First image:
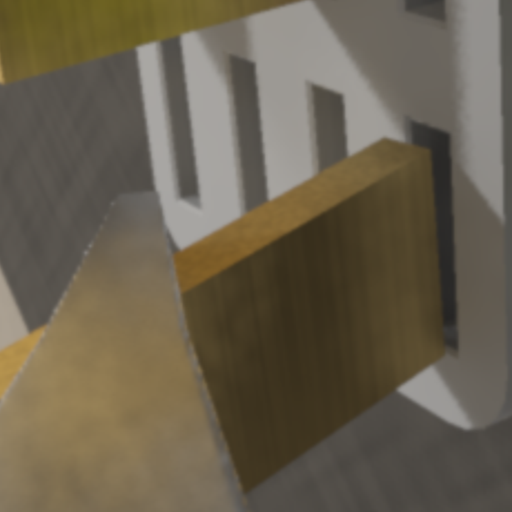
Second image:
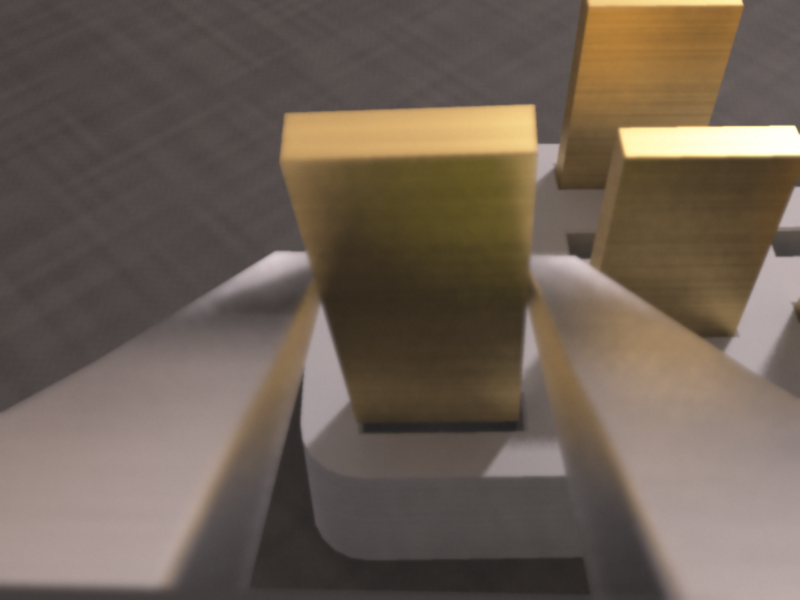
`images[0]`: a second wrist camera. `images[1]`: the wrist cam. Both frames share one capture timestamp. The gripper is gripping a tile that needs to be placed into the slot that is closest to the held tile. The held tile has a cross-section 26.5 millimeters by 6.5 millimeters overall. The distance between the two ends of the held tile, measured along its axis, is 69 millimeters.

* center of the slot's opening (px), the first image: [431, 239]
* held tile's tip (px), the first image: [416, 248]
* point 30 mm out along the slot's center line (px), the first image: [205, 324]
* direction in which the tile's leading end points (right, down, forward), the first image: [0.75, -0.42, 0.51]
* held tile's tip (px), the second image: [437, 404]
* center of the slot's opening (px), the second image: [442, 413]
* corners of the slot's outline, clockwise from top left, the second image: [361, 397], [521, 395], [525, 429], [361, 431]
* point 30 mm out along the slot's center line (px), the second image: [447, 295]
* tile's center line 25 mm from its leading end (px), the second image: [429, 332]
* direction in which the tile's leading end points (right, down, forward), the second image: [0.07, 0.50, 0.86]
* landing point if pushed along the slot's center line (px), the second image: [437, 409]
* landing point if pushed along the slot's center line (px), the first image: [427, 244]

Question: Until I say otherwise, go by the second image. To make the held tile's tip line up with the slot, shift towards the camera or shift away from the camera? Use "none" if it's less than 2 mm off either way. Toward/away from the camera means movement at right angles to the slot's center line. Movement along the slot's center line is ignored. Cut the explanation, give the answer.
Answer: none

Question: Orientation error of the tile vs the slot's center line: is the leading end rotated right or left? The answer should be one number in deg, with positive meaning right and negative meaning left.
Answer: +3

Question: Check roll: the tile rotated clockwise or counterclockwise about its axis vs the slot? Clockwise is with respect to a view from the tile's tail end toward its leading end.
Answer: clockwise

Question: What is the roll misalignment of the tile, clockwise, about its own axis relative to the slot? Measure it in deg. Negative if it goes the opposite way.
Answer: +2

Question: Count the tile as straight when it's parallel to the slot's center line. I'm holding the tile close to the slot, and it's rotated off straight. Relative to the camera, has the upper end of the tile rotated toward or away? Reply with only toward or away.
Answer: toward

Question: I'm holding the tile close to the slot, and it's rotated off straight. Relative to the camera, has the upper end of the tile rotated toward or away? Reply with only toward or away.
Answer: toward
